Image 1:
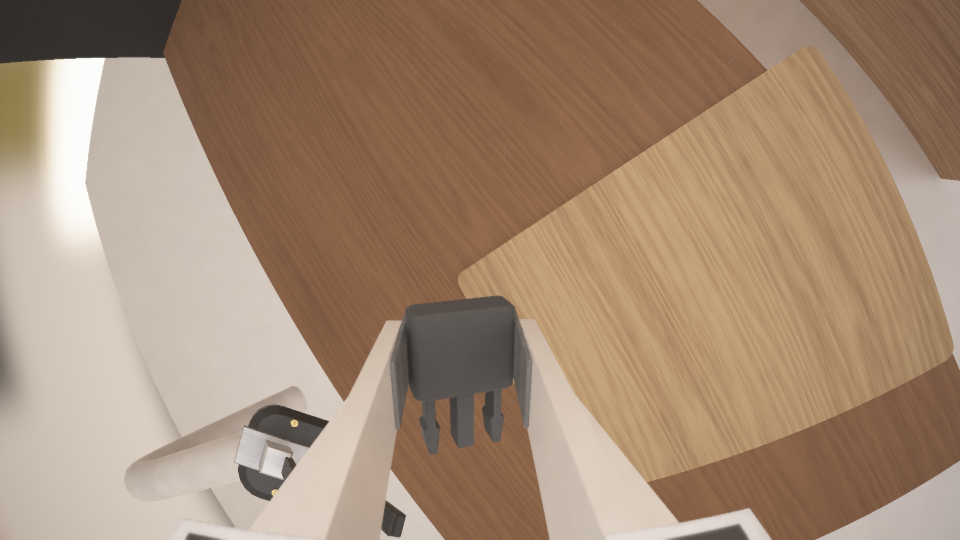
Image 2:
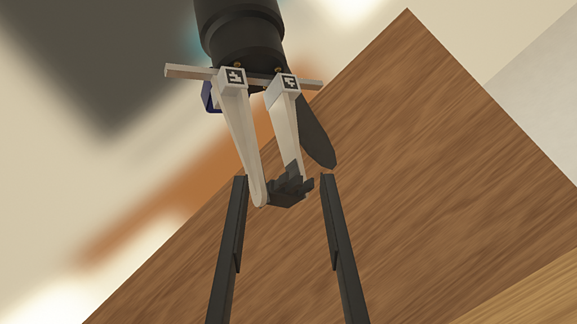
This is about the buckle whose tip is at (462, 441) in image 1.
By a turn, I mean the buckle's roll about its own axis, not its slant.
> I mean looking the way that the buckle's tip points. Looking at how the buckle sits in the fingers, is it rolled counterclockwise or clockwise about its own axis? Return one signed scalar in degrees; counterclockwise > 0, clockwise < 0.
17
